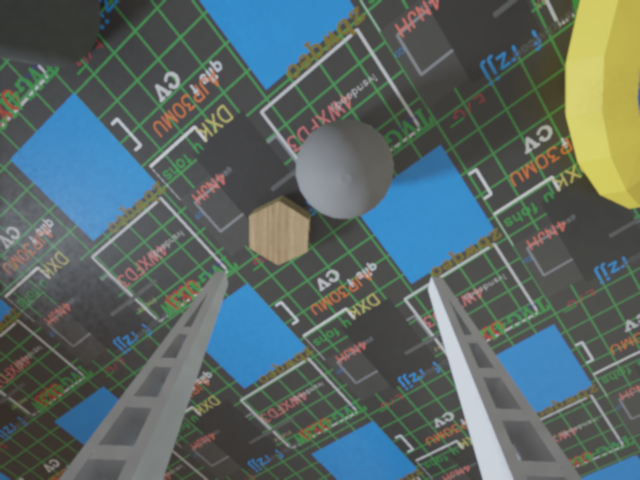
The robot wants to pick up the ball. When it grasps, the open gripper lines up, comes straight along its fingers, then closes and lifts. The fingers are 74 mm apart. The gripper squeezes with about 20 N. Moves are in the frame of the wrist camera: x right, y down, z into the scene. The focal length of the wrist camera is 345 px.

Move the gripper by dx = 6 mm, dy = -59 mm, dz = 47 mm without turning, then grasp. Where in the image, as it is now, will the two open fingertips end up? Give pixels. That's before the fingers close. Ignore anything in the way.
(263, 151) and (411, 153)

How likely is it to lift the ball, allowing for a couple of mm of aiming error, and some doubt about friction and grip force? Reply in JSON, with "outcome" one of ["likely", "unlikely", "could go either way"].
{"outcome": "could go either way"}

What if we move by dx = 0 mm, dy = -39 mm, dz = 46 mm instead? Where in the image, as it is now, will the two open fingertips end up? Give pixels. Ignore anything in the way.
(251, 190) and (400, 192)

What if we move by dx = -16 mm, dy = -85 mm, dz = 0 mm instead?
(184, 45) and (386, 47)
